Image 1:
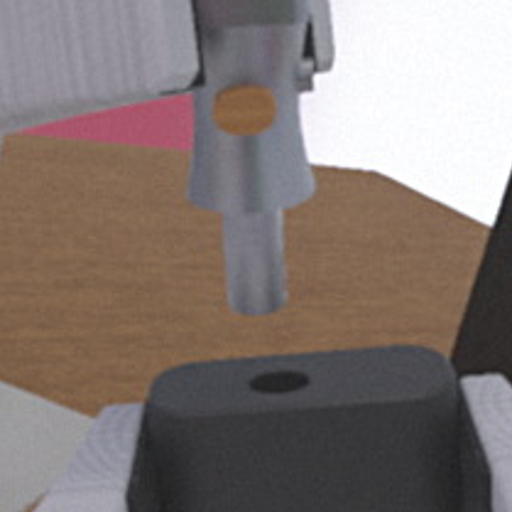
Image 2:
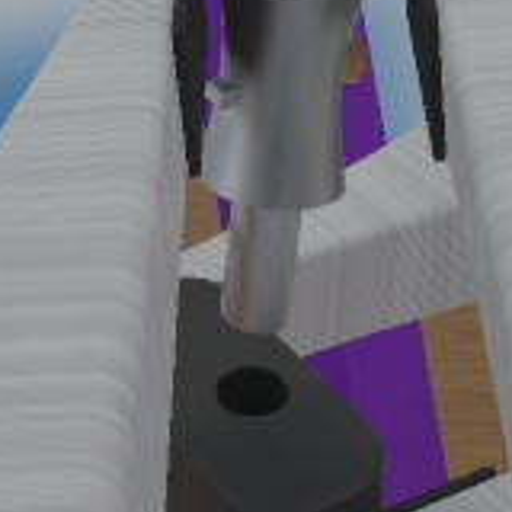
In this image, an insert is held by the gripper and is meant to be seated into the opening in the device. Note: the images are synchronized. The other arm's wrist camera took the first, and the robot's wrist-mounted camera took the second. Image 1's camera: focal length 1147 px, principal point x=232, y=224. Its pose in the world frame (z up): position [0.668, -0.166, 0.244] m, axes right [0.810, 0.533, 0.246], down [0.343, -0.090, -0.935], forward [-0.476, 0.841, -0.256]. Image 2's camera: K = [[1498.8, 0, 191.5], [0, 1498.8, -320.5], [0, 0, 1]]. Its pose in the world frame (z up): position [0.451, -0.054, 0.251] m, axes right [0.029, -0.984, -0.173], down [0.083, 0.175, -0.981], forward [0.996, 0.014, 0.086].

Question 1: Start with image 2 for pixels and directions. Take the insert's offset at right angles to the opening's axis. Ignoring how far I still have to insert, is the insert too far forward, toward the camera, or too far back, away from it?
It's too far forward.
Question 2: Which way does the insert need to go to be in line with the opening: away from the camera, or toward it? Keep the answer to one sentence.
It needs to go away from the camera.
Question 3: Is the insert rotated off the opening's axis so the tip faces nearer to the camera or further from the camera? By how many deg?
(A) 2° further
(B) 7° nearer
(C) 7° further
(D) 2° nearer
B
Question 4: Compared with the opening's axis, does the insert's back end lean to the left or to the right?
Right
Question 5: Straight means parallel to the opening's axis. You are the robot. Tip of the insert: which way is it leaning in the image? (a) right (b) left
b
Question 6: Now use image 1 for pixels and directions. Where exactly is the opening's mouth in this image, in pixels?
x=279, y=381
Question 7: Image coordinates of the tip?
x=257, y=302
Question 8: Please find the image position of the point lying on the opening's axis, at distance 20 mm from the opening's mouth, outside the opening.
x=264, y=224
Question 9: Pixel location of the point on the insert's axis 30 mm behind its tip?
x=243, y=62
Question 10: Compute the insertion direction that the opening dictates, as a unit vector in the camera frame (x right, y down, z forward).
[0.10, 0.97, 0.23]
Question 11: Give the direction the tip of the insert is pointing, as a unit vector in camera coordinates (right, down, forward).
[0.06, 0.92, 0.38]
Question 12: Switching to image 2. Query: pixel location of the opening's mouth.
x=251, y=389
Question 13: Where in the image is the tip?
x=255, y=315
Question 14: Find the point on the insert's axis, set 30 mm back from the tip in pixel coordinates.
x=286, y=28
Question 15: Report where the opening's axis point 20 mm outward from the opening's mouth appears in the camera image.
x=250, y=216
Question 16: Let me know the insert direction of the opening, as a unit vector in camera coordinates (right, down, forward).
[0.01, 0.98, 0.22]
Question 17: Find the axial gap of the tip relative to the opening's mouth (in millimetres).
10 mm
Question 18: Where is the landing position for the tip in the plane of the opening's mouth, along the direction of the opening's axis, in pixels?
x=255, y=402
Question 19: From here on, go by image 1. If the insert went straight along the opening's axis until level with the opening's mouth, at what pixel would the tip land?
x=264, y=380
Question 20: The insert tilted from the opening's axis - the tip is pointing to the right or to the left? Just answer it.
Left
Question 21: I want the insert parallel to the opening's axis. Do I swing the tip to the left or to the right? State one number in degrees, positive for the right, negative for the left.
+2
